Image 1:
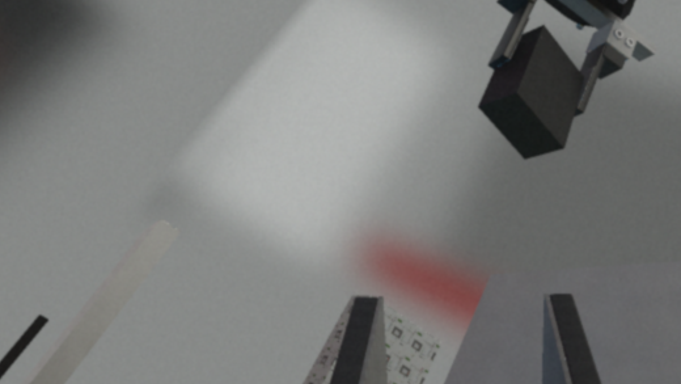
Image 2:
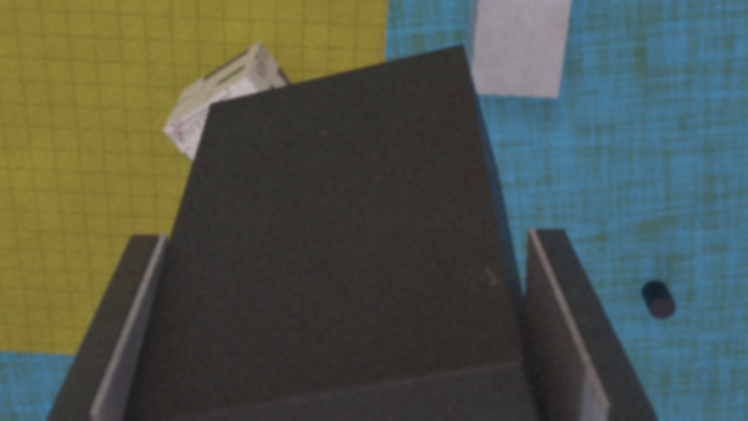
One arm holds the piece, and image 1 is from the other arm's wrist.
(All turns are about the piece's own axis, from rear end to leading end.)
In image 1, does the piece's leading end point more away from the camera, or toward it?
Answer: Toward

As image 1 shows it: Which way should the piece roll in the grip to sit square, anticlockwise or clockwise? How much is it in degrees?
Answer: Anticlockwise, 16 degrees
